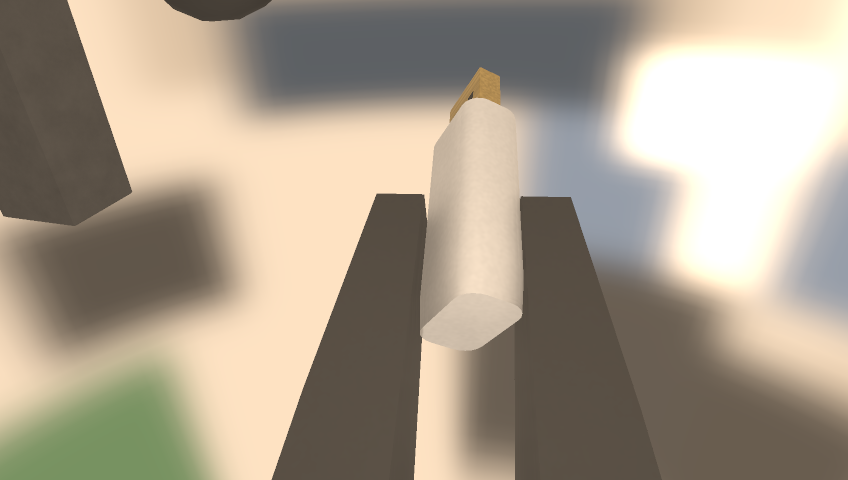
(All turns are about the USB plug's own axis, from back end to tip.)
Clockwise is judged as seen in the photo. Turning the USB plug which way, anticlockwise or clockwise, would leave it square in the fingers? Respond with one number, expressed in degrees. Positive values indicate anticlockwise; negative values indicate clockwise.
29

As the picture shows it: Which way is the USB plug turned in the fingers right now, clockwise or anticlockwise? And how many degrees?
29° clockwise
